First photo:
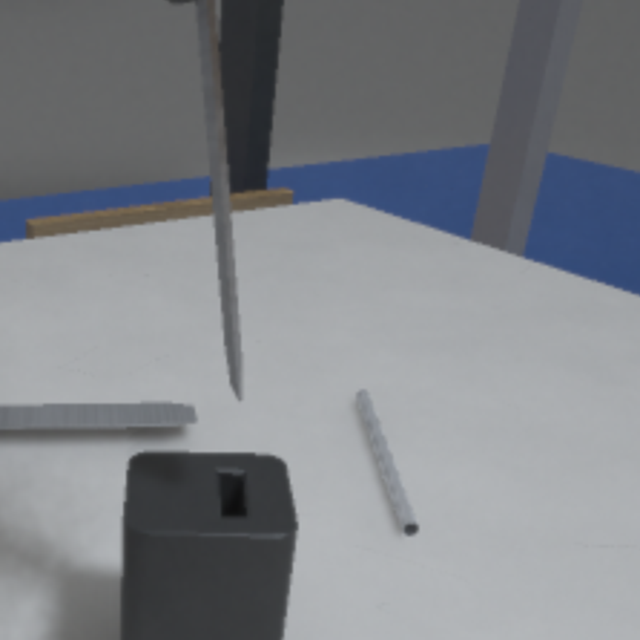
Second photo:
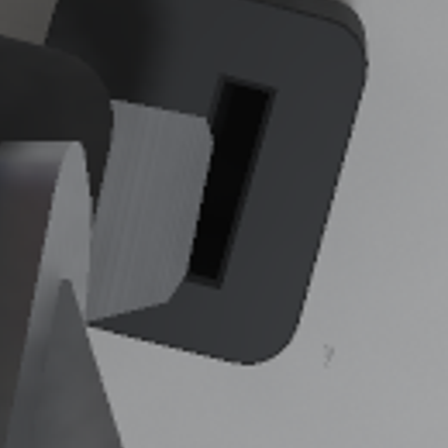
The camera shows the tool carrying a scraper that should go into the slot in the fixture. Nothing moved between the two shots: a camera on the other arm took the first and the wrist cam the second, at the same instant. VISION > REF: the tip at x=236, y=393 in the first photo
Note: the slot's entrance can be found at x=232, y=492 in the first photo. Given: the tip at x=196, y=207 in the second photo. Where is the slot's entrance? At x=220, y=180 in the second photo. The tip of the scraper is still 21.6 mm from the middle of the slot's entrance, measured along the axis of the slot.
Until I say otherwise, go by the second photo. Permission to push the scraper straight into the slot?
No. Swing the scraper's tail end 7 deg right and 9 deg down in the image, pivoting on its tip. Twist it 5 deg clockwise, as seen from its tail end. Then push it straight in.
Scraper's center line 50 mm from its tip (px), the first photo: x=213, y=112
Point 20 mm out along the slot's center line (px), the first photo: x=240, y=401
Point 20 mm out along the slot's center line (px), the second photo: x=206, y=209
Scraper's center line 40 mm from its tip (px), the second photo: x=97, y=210
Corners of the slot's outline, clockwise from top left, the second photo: x=224, y=81, x=269, y=93, x=216, y=281, x=170, y=270
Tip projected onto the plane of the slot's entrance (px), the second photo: x=212, y=176
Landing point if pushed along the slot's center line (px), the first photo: x=228, y=491

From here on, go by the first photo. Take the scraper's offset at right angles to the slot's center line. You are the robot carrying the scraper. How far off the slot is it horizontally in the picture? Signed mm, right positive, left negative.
-1 mm

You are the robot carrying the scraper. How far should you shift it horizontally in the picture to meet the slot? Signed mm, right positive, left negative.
+1 mm
